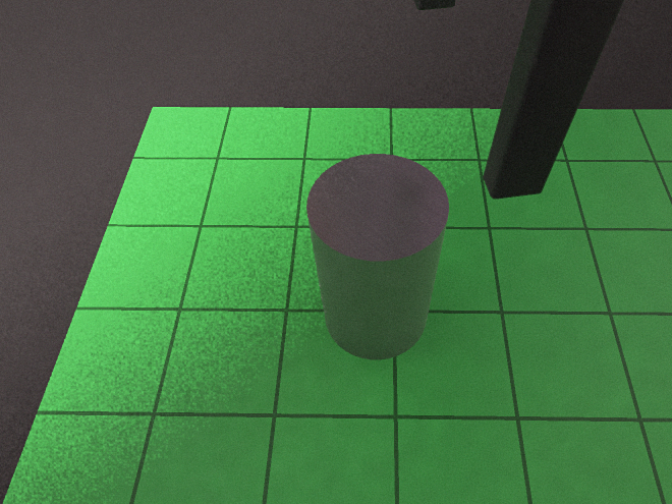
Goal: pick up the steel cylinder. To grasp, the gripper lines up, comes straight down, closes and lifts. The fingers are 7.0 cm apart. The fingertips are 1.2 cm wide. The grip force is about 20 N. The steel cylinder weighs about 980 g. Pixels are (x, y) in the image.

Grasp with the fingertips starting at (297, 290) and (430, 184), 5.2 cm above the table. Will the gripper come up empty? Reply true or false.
false
